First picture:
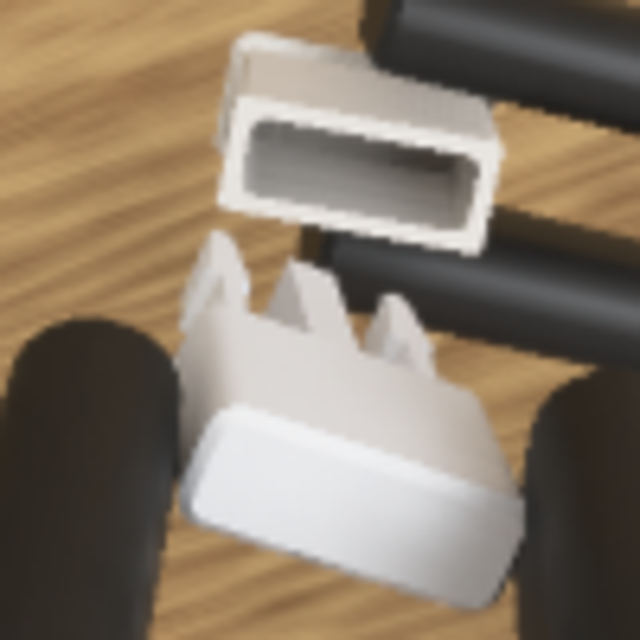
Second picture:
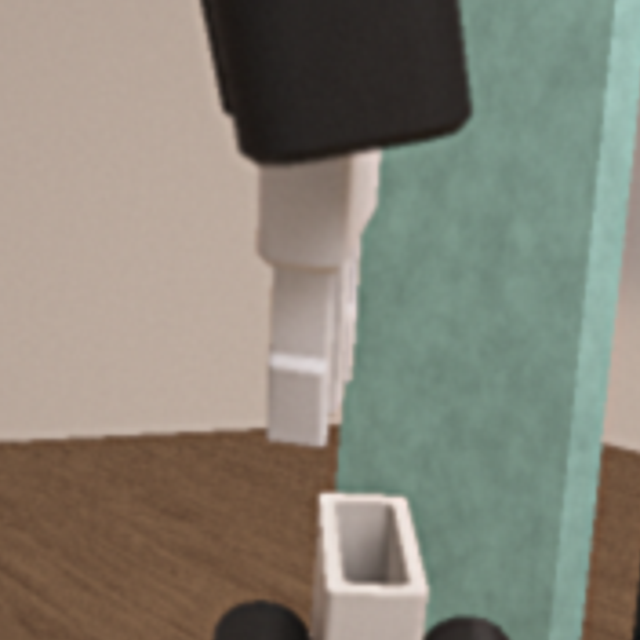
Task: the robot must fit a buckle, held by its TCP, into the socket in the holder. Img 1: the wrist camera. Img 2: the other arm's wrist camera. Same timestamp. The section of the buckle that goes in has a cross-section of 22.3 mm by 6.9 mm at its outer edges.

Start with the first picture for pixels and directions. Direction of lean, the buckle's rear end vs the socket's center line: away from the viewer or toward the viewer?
Away

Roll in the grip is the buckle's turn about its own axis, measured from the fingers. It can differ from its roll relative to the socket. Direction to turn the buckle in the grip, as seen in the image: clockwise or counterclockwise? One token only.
counterclockwise

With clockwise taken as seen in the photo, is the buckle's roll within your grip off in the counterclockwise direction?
No

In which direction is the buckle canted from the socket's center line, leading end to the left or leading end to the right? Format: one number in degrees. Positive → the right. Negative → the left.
-7

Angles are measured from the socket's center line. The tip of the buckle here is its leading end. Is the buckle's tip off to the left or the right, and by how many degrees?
The left, 7°

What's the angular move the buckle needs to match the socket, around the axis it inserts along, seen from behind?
12 degrees counterclockwise

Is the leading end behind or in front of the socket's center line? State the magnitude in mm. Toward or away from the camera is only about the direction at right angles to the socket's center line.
Behind, 7.3 mm
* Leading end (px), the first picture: [295, 297]
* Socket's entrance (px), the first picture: [360, 175]
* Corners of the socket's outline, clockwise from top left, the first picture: [252, 115], [483, 157], [466, 234], [237, 193]
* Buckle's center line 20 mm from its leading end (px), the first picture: [321, 383]
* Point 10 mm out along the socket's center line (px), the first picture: [362, 203]
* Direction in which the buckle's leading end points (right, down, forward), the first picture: [-0.18, -0.24, 0.95]
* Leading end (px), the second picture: [311, 405]
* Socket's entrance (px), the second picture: [370, 540]
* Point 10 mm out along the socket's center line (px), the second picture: [376, 468]
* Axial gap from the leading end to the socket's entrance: 16.0 mm
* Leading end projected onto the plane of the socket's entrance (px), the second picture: [303, 520]
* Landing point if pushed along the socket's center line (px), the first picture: [297, 245]

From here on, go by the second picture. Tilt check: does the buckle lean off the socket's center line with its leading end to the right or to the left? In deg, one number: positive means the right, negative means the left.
+1

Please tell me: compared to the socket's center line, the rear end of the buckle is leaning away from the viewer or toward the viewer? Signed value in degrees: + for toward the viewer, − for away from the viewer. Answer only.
+7
